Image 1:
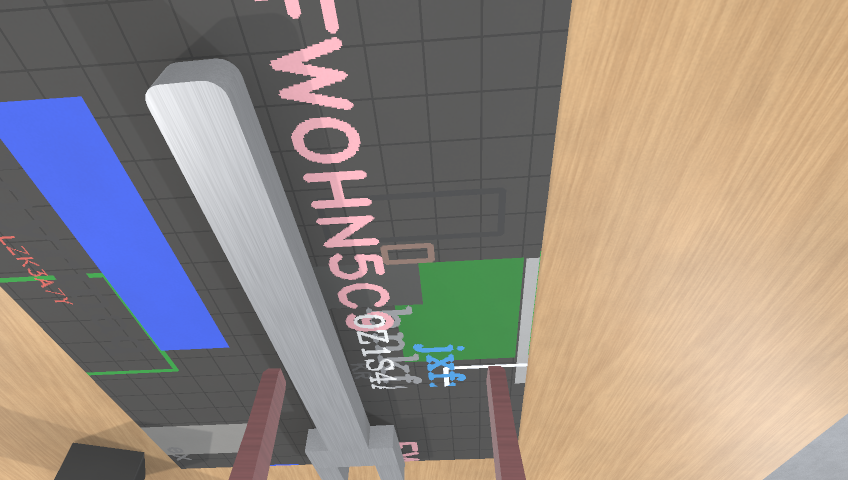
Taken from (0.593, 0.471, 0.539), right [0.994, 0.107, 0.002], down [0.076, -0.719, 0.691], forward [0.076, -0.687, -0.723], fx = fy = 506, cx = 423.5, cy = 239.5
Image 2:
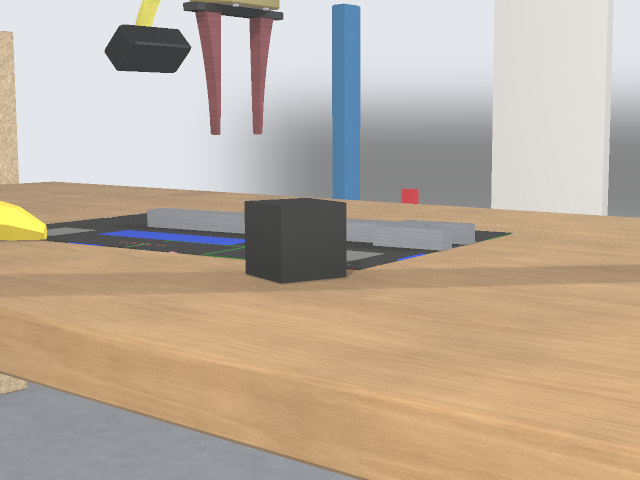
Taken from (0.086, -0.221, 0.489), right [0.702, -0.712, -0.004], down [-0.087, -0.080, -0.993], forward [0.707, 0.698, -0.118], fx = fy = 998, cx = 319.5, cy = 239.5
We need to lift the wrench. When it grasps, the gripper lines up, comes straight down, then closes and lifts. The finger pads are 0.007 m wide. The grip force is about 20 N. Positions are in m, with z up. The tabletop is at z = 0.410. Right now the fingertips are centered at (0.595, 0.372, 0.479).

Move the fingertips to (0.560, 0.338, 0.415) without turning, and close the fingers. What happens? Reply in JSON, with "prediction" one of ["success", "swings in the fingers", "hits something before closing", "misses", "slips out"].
{"prediction": "swings in the fingers"}
